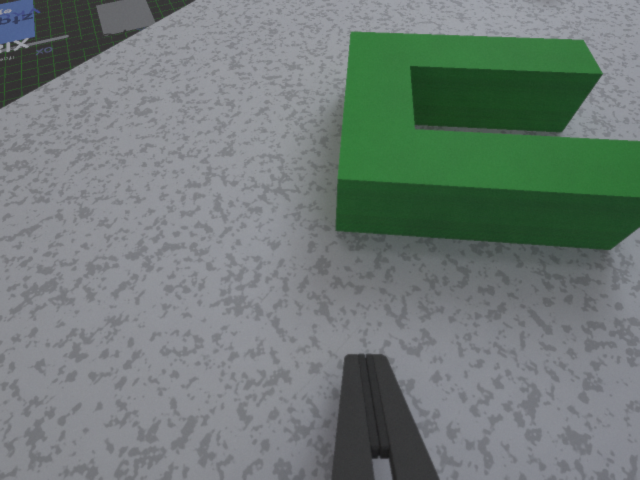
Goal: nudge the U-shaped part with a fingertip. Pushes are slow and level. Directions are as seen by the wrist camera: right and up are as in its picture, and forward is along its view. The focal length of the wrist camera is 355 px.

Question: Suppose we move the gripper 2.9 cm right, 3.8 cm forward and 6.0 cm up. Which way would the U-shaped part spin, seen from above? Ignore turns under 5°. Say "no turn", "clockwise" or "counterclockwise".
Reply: no turn

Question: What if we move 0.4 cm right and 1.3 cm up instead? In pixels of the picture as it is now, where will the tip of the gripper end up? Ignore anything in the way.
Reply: (377, 317)

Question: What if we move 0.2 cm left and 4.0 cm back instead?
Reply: (378, 425)
